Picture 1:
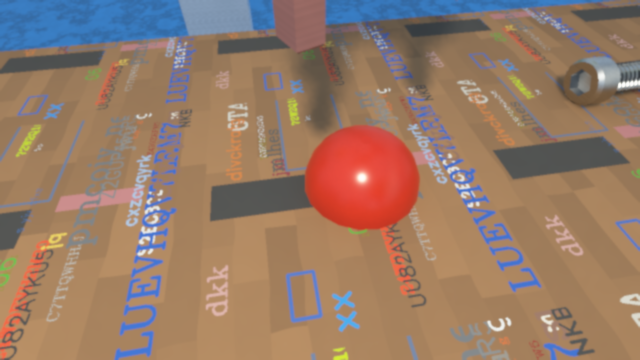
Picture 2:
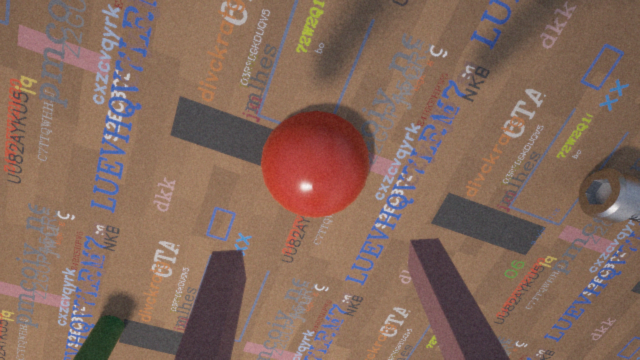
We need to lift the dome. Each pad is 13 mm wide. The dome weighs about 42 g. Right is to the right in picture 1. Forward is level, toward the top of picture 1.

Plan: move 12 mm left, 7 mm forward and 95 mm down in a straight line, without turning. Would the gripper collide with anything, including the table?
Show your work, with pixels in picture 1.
Path of the gripper's tip: (384, 16) to (340, 173)
Height above the table: 94 mm to -1 mm
After 80 mm, a finger hits the dome at (397, 139).
Answer: Yes.
